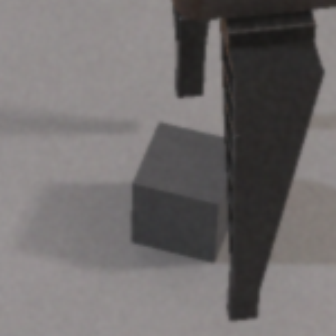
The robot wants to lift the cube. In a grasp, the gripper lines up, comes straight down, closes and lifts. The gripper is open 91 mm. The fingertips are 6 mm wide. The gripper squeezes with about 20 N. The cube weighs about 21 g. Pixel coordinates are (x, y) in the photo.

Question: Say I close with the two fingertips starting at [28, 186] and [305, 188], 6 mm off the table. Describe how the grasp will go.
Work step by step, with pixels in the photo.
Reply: Way in: clear.
The fingers overlap it by 22 mm from their tips.
Width at the pads: 29 mm
Once gripped, the pads press on it about 5° from head-on.
Weight: about 21 g
Center of mass: [186, 192], 11 mm horizontally from the middle of where it's gripped
The pads can hold that.
Answer: It's held firmly, and lifts cleanly.
